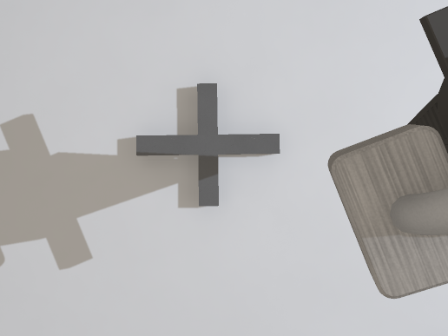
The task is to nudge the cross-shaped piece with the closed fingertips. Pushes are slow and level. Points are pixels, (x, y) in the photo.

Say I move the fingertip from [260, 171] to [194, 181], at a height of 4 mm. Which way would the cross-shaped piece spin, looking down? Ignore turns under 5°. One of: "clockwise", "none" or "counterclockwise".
clockwise
